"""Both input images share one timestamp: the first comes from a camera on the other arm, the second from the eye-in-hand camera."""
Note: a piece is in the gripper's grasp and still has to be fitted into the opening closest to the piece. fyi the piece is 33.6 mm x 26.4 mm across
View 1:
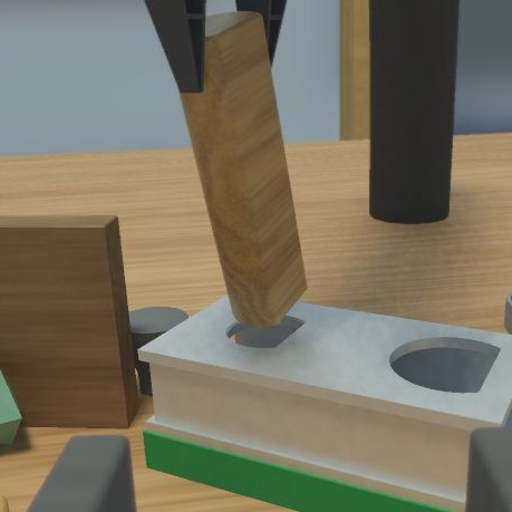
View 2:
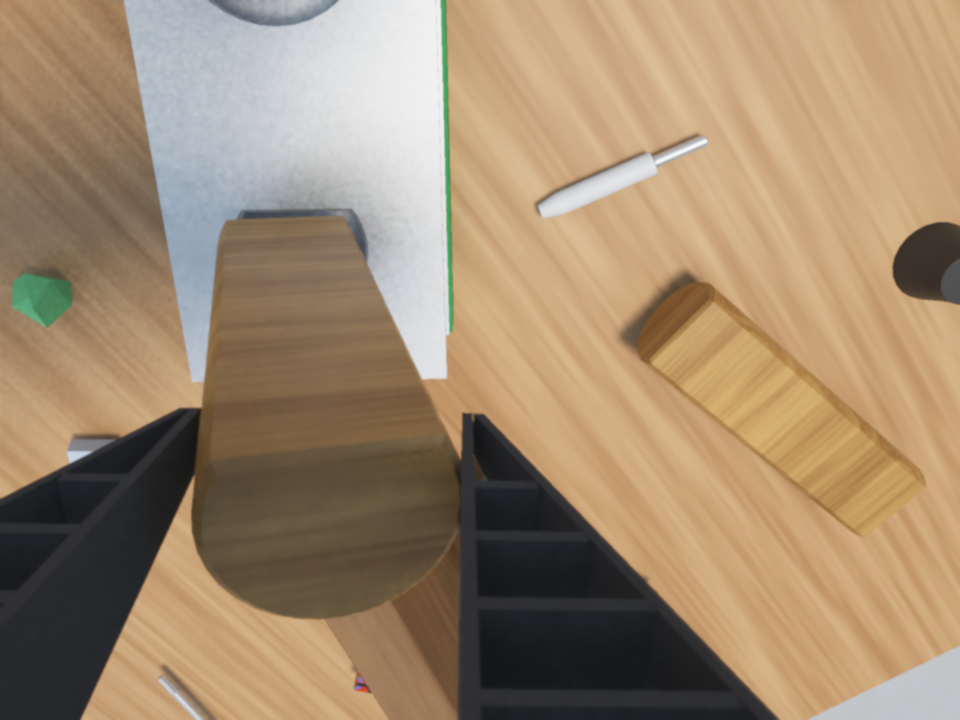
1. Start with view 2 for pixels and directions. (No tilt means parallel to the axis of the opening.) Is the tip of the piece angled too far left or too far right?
Too far left

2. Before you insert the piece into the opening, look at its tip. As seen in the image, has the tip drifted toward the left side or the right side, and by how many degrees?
The left side, 15 degrees

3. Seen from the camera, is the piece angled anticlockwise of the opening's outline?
No

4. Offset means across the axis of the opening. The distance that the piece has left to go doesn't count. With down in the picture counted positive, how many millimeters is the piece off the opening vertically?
-1.9 mm

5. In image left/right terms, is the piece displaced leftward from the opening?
Yes
